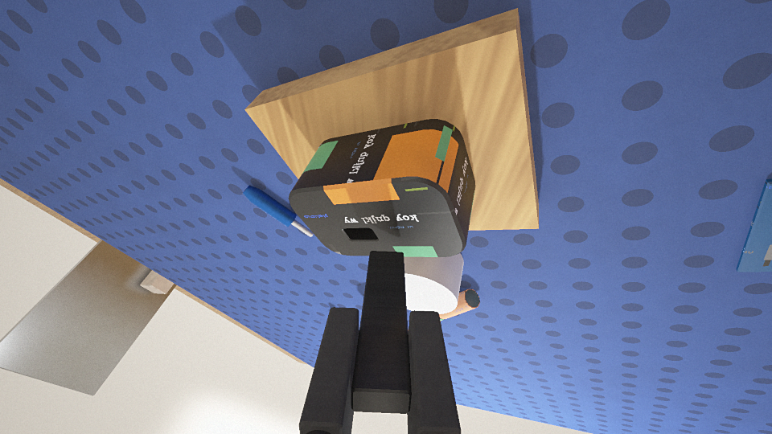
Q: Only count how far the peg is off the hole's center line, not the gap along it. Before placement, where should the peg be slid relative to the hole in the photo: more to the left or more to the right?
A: It should be slid more to the left.
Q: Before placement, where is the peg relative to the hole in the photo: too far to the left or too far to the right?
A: It's too far to the right.
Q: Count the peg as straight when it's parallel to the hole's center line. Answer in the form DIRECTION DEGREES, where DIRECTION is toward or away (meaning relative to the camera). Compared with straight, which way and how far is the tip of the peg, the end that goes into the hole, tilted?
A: away 31
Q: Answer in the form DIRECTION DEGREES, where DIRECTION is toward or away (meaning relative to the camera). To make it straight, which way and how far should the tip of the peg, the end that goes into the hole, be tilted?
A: toward 31
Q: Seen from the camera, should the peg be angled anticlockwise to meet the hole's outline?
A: Yes
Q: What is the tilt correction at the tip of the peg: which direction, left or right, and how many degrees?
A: Right, 7°
